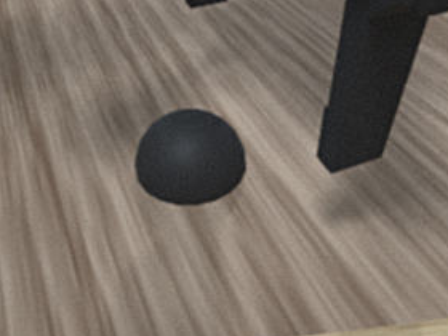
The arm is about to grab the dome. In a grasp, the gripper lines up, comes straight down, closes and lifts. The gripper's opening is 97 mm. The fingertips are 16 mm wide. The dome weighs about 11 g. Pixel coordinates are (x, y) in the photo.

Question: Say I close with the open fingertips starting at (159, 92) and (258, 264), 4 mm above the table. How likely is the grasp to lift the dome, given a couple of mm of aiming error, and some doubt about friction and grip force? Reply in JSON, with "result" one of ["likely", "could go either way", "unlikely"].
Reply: {"result": "likely"}
